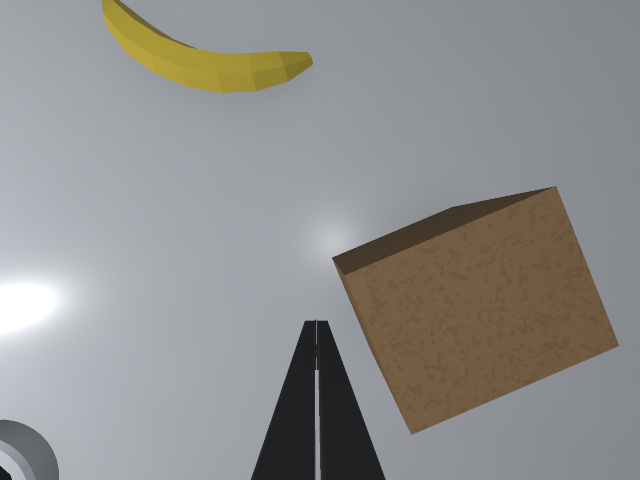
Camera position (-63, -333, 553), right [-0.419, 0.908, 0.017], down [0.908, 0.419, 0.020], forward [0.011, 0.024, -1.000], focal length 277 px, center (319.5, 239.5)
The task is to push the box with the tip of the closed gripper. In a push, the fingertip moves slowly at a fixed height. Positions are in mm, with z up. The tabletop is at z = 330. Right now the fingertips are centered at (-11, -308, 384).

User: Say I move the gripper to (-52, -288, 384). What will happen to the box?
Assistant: It slides, and turns clockwise by about 15° (seen from above).

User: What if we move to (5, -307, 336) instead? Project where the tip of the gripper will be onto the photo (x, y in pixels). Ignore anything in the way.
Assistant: (308, 326)

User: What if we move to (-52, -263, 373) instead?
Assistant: (405, 295)

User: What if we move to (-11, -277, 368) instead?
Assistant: (358, 339)

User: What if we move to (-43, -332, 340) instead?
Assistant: (305, 259)

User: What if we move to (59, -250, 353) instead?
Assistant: (348, 433)

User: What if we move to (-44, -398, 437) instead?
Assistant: (150, 210)
